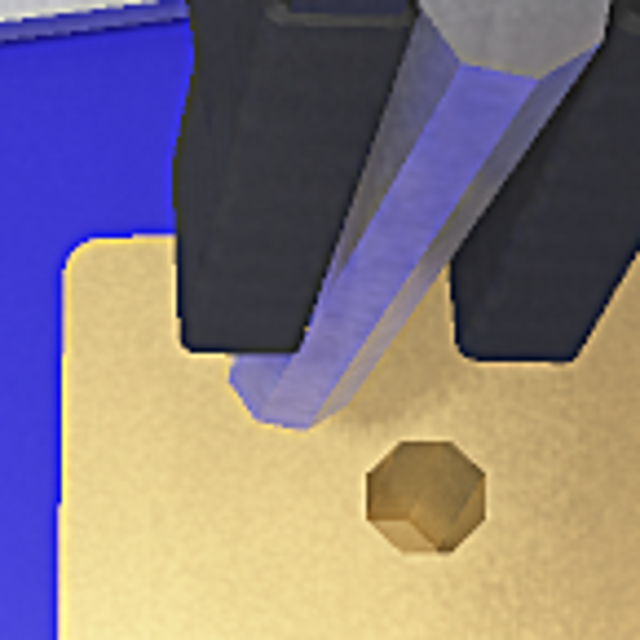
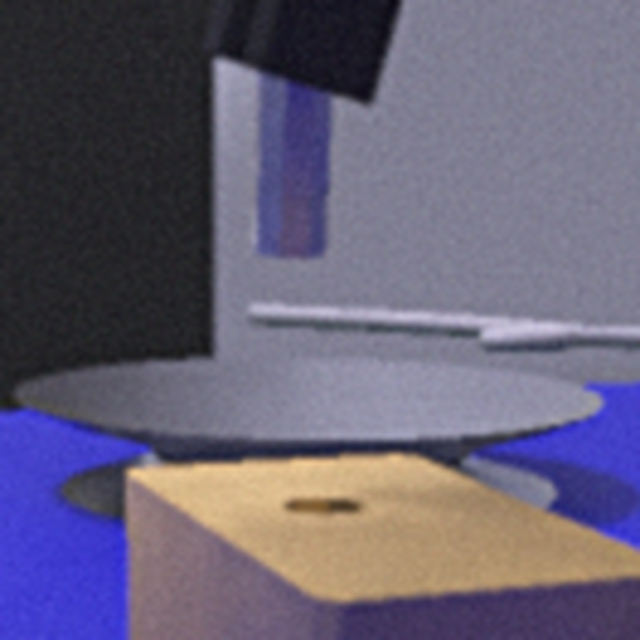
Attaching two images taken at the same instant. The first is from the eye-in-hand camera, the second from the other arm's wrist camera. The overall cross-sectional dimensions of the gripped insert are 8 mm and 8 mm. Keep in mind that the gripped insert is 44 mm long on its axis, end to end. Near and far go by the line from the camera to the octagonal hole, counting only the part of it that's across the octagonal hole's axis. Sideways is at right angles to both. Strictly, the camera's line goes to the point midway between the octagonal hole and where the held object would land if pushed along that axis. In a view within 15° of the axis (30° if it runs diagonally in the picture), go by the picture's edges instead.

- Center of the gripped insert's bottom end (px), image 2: (288, 252)
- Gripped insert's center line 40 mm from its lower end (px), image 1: (489, 32)
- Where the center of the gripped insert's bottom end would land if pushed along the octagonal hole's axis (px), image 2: (286, 485)
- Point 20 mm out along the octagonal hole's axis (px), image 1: (476, 405)
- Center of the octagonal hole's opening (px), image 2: (325, 505)
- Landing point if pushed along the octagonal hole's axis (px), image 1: (257, 497)
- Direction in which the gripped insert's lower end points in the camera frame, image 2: [-0.07, 0.96, 0.28]
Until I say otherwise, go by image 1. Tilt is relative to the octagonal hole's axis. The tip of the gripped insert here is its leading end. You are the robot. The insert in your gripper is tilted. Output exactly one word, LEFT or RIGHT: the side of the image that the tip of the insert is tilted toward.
LEFT
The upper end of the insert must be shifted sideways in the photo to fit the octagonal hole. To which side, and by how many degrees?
Left, 6°
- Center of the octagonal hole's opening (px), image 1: (425, 497)
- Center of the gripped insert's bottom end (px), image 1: (292, 369)
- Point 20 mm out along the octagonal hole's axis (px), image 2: (327, 323)
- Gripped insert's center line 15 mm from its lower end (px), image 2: (294, 119)
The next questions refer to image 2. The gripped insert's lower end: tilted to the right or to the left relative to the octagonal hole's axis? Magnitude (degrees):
Left, 2°
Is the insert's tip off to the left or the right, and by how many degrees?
The left, 2°
